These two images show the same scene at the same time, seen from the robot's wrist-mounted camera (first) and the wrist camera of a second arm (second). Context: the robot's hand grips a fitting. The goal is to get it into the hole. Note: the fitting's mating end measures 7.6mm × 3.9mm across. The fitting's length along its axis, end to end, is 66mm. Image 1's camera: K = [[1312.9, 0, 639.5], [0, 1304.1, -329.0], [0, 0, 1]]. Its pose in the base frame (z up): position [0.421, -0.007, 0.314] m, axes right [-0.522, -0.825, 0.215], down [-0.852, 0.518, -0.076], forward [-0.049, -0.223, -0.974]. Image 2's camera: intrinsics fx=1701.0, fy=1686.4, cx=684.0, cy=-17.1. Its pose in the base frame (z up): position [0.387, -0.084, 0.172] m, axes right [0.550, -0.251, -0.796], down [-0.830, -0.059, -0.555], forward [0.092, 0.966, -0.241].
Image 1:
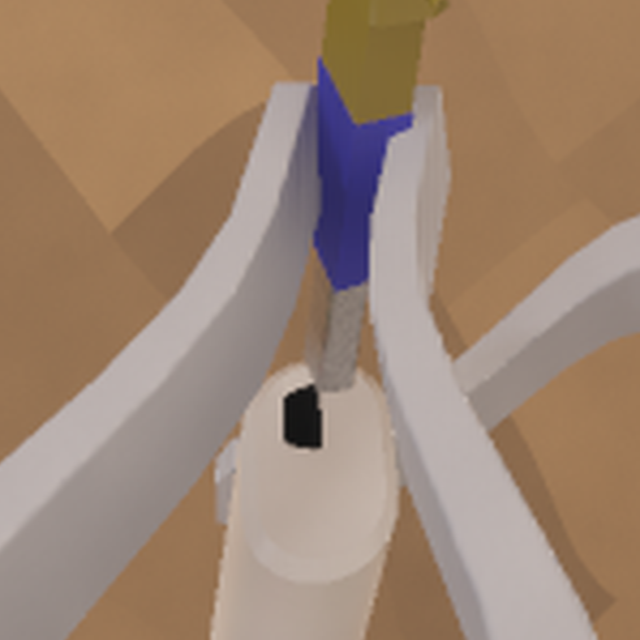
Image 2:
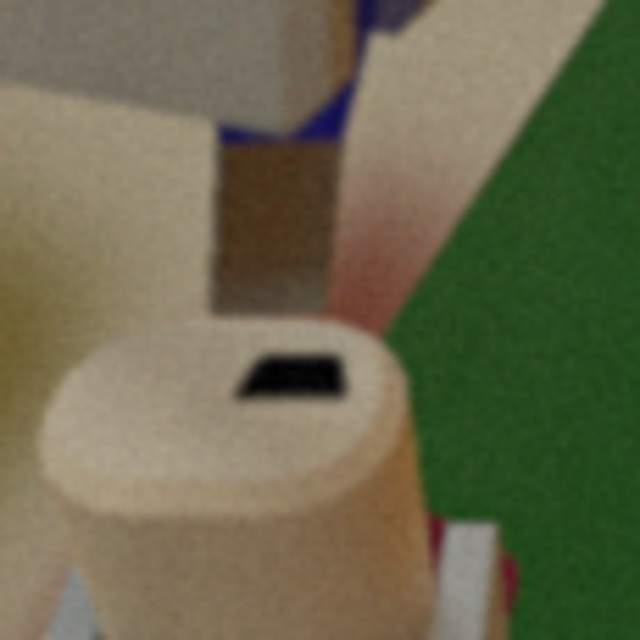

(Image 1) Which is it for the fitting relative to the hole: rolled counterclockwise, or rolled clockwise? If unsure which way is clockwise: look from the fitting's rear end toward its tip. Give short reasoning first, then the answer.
Across its tip, its midline runs from (309, 374) to (343, 363)
Matched to the hole, that would run from (308, 371) to (344, 367)
So it's rolled about 14° counterclockwise
Final answer: Counterclockwise
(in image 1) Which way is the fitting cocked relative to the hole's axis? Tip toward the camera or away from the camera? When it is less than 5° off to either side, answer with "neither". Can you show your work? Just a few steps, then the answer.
Tip at (326, 369)
30 mm back along its center line: (355, 157)
If it were straight, that would be at (359, 200)
The difference has a component of 45.9 px away from the camera
At about 8.18 px/mm, that's 45.9 / 8.18 = 5.6 mm
Its rear end leans asin(5.6 / 30) = 11° that way, so its tip points toward the camera
Final answer: Toward
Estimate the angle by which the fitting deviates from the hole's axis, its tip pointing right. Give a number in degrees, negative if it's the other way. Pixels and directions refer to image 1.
2
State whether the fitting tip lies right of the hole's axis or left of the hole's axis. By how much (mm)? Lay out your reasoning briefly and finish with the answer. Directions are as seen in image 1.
Tip at (326, 369), hole at (302, 417)
Gap along the axis ≈ 9.9 mm
Pushed straight in, it lands at (316, 417)
Its miss has a component of 14.1 px right
Scale that way ≈ 8.64 px/mm
Offset = 14.1 / 8.64 = 1.6 mm
Final answer: Right, 1.6 mm
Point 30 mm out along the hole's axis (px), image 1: (332, 259)
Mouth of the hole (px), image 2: (295, 377)
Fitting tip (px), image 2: (266, 295)
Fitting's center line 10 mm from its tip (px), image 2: (274, 186)
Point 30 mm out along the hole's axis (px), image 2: (228, 41)
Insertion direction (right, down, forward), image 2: [0.00, 0.81, 0.58]
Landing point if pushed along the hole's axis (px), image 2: (287, 394)
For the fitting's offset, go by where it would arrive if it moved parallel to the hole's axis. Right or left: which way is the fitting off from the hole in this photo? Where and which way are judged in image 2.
It's off to the left.
